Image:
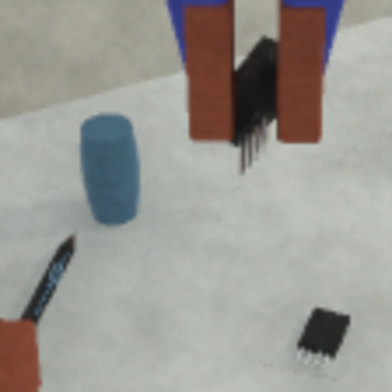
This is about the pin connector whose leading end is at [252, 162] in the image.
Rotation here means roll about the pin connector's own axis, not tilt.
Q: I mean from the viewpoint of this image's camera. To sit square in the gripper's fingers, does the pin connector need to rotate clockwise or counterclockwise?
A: Counterclockwise

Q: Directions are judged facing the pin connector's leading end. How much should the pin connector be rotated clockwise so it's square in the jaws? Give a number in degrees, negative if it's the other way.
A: -27

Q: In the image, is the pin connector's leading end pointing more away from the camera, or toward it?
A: Toward
